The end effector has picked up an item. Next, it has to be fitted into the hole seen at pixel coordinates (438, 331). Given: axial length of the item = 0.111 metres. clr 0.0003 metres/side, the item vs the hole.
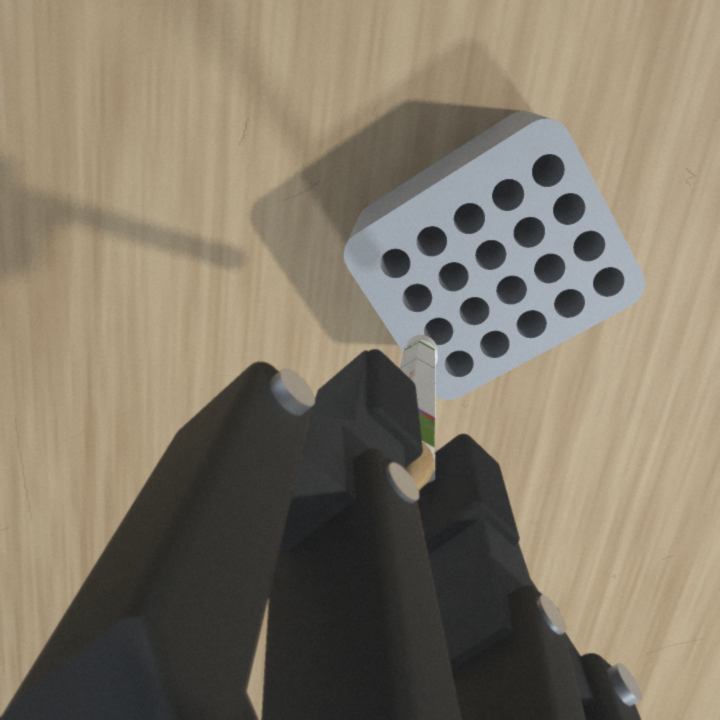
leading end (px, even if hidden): (420, 350)
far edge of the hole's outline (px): (438, 345)
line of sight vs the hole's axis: 19 deg
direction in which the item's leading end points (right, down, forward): [0.10, -0.18, 0.98]
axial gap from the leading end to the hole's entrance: 38 mm
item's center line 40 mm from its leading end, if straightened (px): (420, 415)
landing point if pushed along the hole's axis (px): (421, 308)
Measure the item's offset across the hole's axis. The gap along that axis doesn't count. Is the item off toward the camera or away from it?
toward
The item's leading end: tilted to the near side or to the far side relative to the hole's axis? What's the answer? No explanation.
far side
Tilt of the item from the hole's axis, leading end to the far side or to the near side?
far side
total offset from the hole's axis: 10 mm
